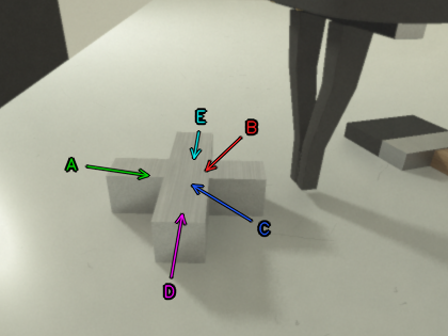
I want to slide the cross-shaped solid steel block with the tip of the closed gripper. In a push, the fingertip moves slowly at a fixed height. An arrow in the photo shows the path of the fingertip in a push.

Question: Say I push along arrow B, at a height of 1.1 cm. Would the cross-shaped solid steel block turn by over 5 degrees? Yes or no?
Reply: Yes
